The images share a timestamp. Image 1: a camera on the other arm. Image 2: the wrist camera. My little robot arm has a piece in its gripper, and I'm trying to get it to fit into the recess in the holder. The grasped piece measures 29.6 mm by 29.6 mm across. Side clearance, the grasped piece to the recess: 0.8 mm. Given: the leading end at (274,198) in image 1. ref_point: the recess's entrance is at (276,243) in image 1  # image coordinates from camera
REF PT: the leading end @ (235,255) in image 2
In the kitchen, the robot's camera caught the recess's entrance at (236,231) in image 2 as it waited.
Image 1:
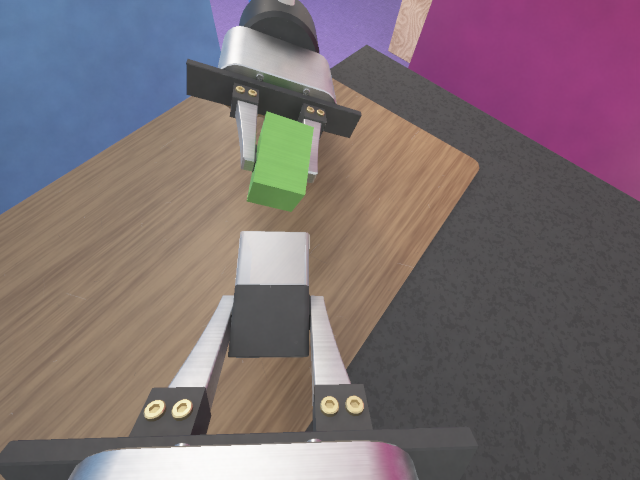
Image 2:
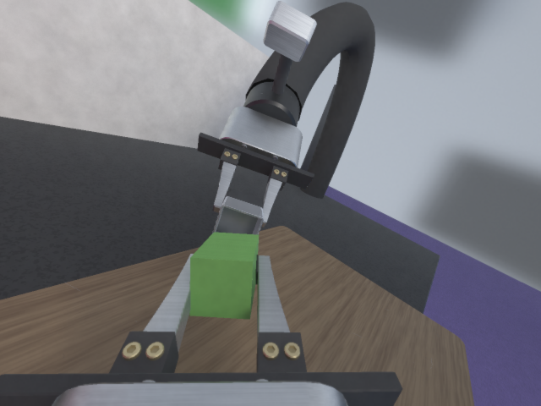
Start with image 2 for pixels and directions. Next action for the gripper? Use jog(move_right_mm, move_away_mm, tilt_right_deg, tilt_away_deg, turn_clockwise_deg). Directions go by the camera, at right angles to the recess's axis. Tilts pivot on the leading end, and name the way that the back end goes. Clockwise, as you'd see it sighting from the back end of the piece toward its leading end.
jog(-2.6, -4.2, 5, 6, 17)
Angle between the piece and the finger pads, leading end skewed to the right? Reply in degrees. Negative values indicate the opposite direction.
4
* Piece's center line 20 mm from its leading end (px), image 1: (279,169)
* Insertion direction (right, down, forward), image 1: [0.01, 0.93, -0.38]
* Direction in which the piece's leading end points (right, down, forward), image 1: [-0.10, 0.95, -0.29]
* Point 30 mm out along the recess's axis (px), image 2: (232,248)
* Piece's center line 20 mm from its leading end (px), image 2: (230,267)
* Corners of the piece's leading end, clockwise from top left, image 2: (213,232), (258,234), (256,277), (212,274)
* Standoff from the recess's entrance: 30.9 mm
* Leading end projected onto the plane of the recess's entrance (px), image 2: (238,236)
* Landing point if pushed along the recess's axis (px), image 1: (271,246)
